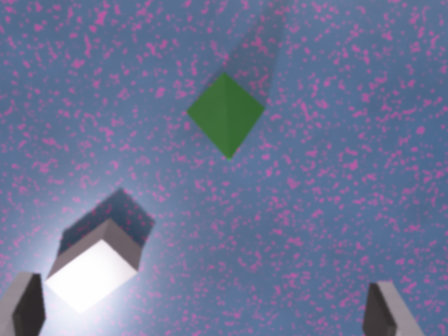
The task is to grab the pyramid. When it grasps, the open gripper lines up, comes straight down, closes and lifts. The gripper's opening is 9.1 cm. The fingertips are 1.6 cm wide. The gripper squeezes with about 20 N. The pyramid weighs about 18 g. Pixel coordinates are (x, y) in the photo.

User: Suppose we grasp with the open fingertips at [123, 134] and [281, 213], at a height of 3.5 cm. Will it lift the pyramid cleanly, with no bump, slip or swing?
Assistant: No
